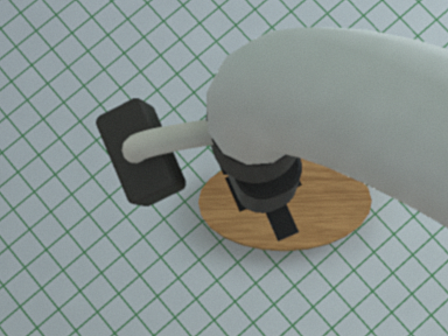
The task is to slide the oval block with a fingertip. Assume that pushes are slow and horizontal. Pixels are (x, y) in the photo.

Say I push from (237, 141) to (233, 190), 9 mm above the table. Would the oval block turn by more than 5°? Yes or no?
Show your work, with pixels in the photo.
In the photo, it goes mostly down.
The center of mass is at (284, 203).
The push's line passes left of the center of mass.
Pushing down, left of the center of mass, turns it counterclockwise.
Answer: Yes
